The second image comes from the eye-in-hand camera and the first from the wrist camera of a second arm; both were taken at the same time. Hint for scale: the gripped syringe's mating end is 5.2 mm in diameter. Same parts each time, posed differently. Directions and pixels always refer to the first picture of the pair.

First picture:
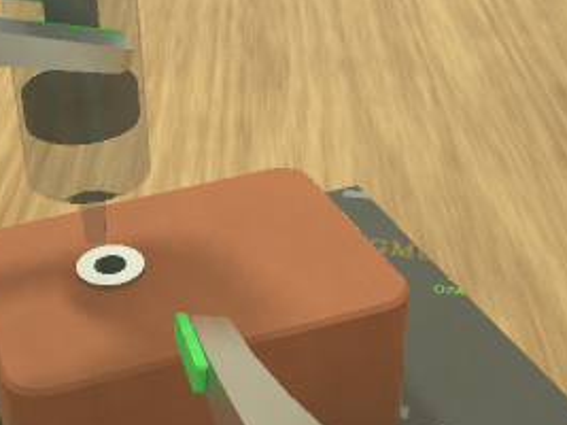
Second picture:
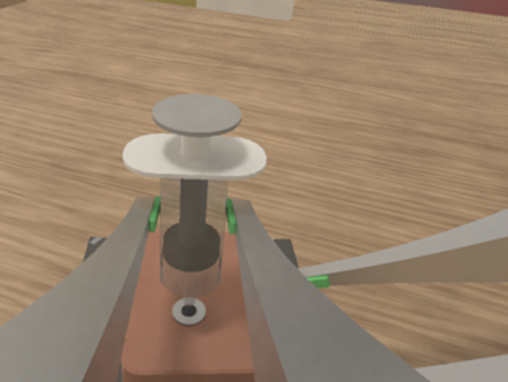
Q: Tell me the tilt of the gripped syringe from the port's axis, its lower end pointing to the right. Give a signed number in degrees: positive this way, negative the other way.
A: 0
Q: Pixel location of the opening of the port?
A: (110, 264)
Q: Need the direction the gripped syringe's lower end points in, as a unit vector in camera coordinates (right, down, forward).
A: [0.09, 0.87, 0.49]

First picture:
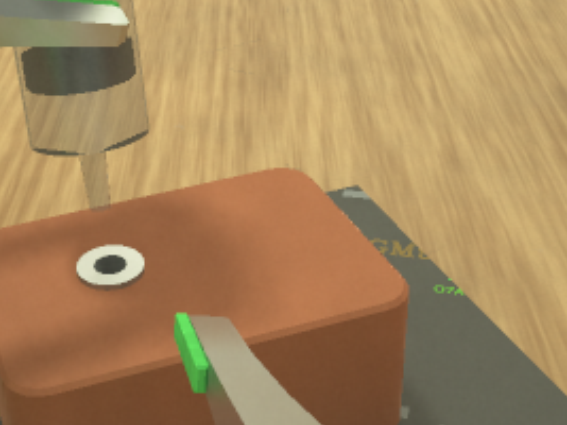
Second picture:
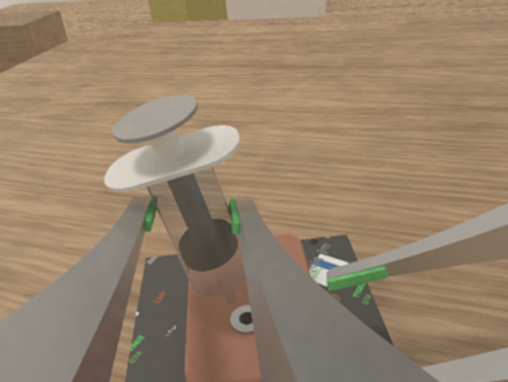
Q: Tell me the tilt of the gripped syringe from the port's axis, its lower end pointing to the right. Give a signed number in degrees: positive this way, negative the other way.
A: 2
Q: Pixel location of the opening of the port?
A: (110, 264)
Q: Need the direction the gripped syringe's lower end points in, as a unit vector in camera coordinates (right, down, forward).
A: [0.14, 0.94, 0.33]

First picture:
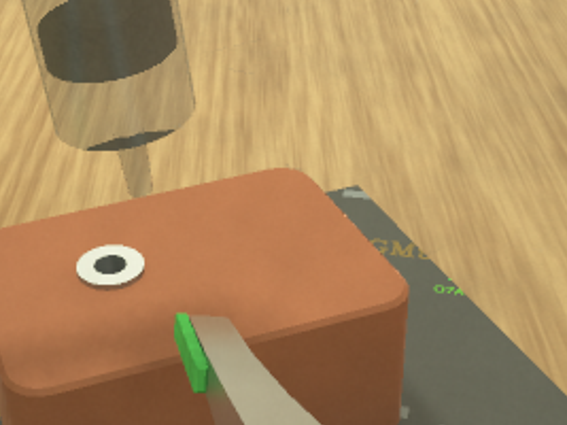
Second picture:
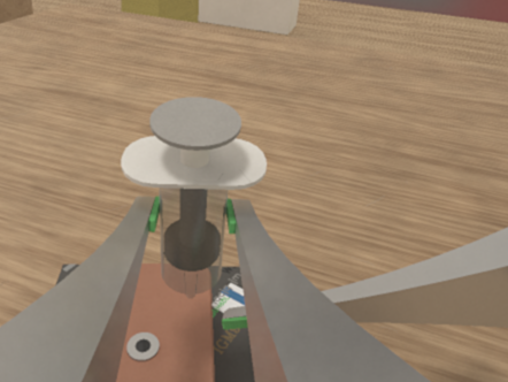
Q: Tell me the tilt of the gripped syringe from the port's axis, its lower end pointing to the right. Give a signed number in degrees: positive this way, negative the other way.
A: 6
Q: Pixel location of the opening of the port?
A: (110, 264)
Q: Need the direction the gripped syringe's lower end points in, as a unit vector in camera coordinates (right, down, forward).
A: [0.20, 0.84, 0.50]

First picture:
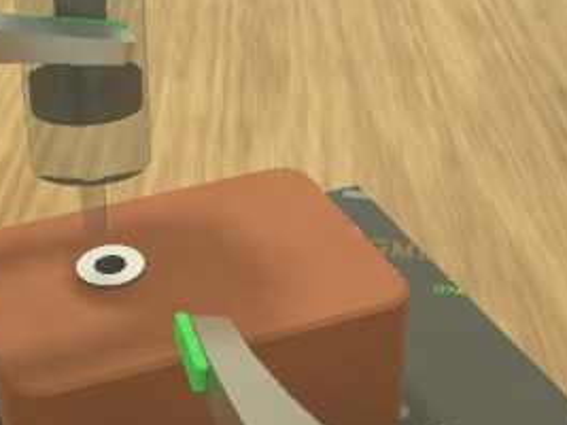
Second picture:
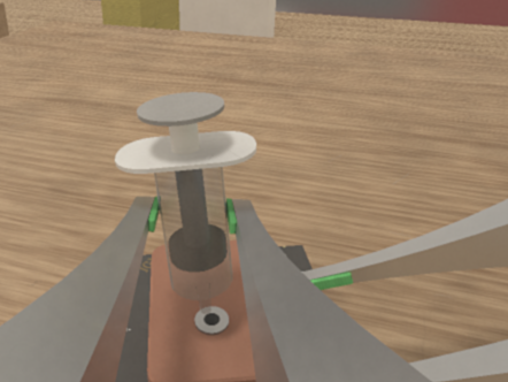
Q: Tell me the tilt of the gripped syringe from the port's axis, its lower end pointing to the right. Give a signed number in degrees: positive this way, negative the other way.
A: -2
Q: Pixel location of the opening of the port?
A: (110, 264)
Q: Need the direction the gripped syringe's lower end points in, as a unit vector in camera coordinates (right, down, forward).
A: [0.06, 0.91, 0.40]

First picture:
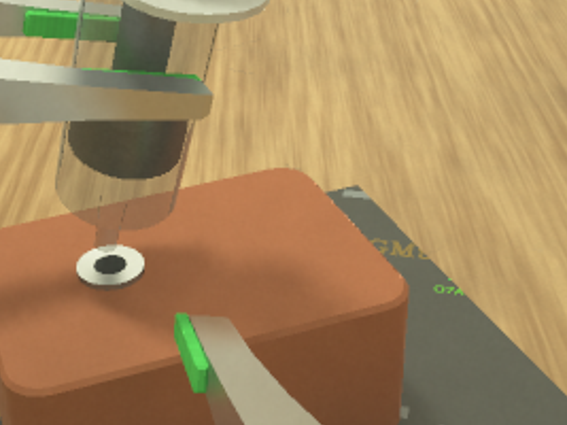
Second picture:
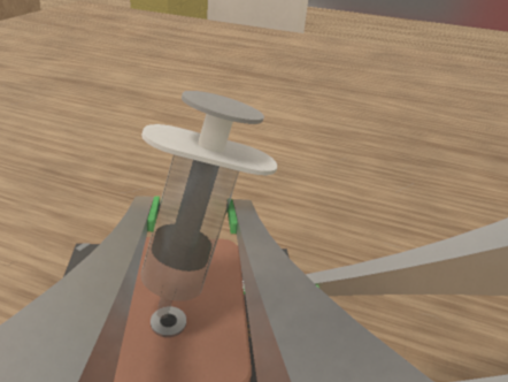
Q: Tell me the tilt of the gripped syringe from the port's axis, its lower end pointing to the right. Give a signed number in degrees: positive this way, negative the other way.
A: -12
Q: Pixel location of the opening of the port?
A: (110, 264)
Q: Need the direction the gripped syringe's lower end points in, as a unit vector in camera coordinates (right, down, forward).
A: [-0.13, 0.76, 0.63]
